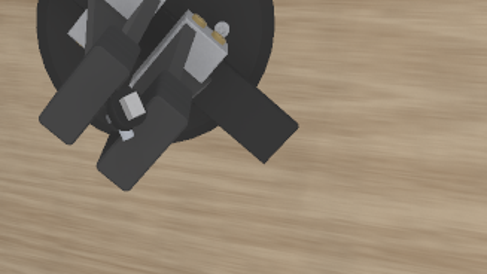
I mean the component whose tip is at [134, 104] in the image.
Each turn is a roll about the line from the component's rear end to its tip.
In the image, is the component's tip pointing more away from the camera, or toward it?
Toward
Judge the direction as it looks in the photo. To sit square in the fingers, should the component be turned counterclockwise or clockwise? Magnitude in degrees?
26 degrees counterclockwise
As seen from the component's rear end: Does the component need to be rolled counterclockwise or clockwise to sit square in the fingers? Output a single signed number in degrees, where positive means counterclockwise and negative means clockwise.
-26
